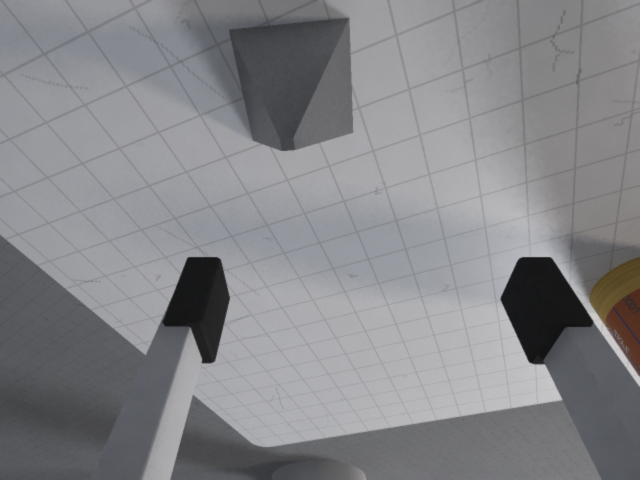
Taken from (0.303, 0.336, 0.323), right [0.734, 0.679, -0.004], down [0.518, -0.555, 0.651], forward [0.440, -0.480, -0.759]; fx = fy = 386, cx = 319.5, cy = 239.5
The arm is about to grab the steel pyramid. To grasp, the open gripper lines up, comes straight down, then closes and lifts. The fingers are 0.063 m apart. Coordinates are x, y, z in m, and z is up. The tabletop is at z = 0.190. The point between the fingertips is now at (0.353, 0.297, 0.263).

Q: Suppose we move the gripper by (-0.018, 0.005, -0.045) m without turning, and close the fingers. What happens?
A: It's held firmly, and lifts cleanly.

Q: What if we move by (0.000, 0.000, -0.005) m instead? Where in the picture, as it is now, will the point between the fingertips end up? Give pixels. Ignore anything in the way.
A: (364, 261)

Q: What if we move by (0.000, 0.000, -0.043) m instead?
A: (354, 178)

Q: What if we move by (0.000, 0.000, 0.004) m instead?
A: (368, 292)

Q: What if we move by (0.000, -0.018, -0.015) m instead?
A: (313, 272)

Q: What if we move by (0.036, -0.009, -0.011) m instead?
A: (423, 324)

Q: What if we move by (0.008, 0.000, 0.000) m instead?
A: (391, 294)

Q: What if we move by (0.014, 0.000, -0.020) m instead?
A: (394, 250)

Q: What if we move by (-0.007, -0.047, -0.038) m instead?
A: (244, 258)
